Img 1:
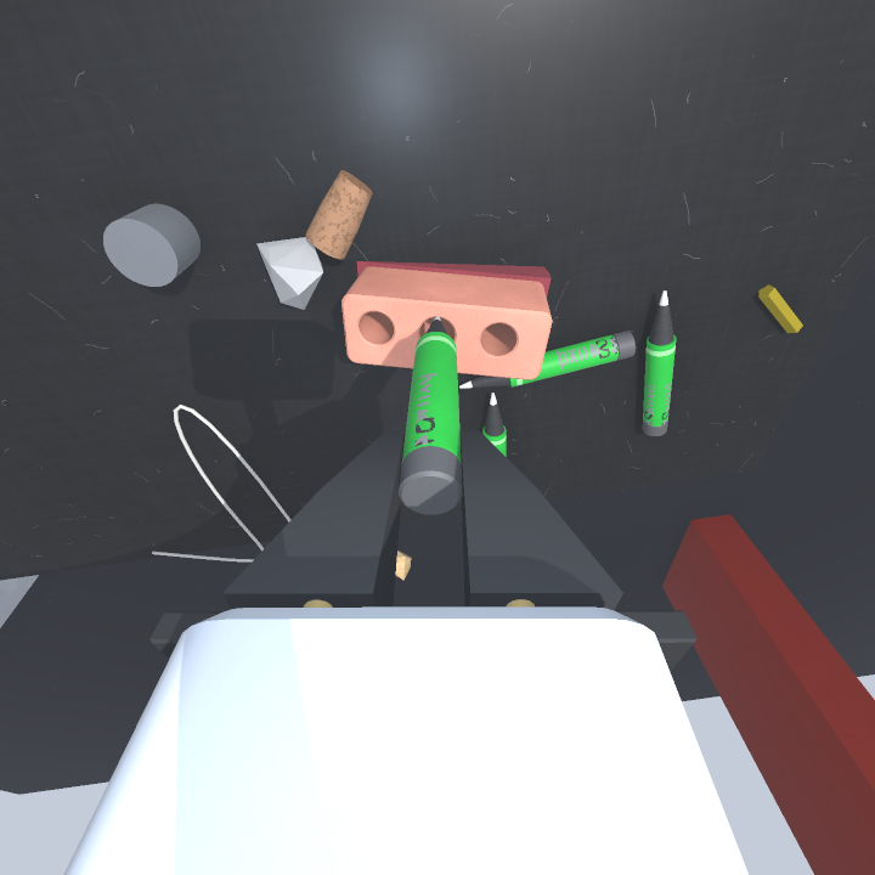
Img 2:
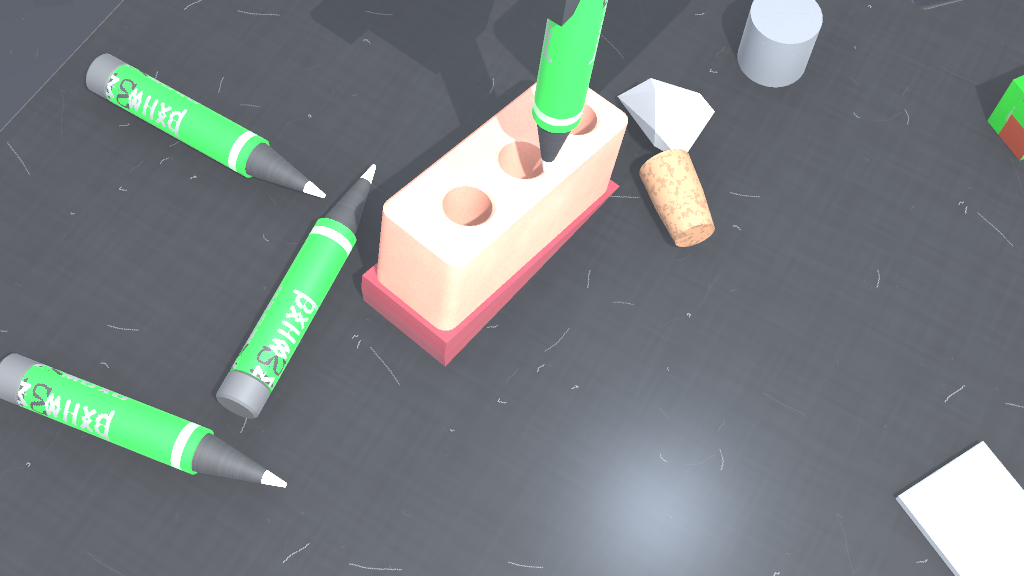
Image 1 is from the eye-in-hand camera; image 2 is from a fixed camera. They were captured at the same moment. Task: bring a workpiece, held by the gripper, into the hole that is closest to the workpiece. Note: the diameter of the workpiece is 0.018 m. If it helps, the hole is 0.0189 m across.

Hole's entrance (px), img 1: (436, 335)
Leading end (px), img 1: (437, 317)
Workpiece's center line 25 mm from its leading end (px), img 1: (436, 340)
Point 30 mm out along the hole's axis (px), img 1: (430, 364)
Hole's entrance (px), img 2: (522, 158)
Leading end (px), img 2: (545, 170)
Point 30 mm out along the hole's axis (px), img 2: (534, 105)
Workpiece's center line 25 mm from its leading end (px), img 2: (553, 130)
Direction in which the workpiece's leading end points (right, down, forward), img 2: [-0.09, 0.51, 0.86]
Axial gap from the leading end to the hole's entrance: 2.2 mm
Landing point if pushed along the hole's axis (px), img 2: (544, 173)
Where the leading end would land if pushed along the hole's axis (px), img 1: (437, 315)
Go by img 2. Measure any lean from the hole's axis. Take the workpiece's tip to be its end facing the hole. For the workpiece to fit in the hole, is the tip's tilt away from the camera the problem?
Yes
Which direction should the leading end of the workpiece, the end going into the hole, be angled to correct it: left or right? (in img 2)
left
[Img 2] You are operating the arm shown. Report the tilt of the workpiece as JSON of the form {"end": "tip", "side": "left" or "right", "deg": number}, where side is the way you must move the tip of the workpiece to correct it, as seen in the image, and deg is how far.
{"end": "tip", "side": "left", "deg": 2}
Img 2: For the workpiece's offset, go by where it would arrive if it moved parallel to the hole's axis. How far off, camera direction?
5.3 mm too close to the camera.
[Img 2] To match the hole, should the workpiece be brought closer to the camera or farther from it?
Farther
